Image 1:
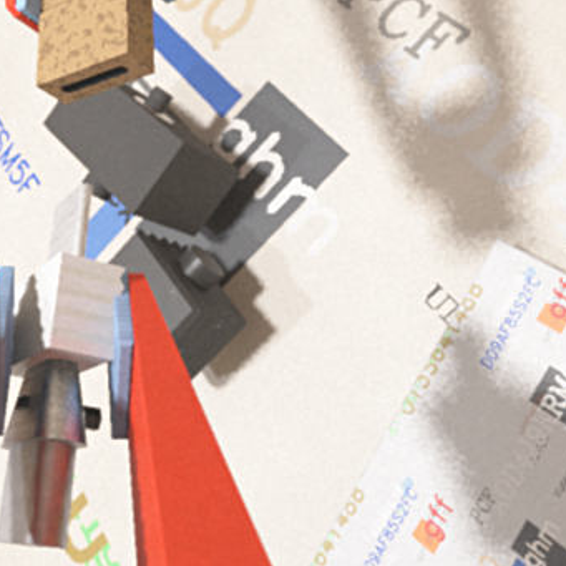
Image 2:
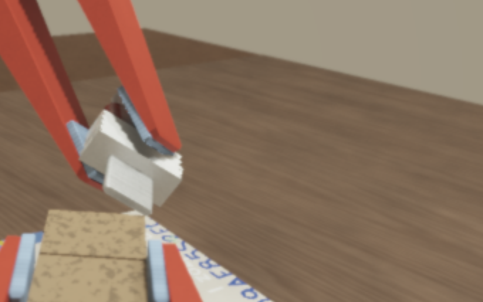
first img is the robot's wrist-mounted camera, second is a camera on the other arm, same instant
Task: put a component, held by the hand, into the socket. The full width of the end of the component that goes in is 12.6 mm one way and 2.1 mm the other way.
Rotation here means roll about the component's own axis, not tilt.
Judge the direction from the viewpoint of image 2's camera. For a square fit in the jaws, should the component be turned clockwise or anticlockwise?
Clockwise
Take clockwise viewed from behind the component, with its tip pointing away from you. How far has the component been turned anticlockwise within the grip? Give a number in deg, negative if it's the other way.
-21
